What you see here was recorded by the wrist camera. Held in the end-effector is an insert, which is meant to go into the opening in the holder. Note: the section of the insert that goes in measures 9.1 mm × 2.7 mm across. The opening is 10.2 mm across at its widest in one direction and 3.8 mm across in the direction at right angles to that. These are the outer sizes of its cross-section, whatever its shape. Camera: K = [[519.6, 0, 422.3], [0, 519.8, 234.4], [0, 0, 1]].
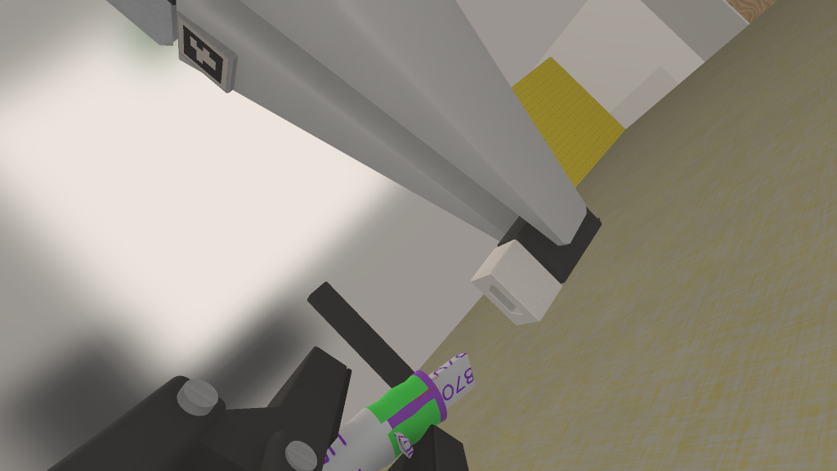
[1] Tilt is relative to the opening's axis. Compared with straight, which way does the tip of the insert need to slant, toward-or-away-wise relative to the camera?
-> Toward the camera
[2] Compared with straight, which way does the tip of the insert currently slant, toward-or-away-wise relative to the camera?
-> Away from the camera
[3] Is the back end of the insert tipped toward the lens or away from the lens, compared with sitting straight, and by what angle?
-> Toward the lens, 8°
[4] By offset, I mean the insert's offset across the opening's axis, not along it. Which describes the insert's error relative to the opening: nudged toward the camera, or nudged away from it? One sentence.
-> It's nudged toward the camera.
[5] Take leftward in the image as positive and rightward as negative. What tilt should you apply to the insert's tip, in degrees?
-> 16°
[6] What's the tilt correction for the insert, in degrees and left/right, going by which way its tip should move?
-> 16° left
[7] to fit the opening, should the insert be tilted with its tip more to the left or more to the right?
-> left
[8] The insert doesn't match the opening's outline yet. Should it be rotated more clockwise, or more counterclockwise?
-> It should be rotated more counterclockwise.
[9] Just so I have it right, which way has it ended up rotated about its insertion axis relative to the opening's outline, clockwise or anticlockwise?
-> Clockwise
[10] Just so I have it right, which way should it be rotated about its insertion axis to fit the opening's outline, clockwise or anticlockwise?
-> Anticlockwise
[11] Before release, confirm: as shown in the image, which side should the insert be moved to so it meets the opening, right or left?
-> Left
